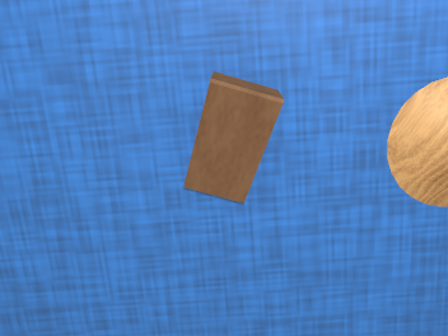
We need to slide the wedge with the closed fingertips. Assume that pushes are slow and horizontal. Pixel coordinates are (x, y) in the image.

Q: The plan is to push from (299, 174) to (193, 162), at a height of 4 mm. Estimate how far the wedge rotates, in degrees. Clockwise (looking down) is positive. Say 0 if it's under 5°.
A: 49
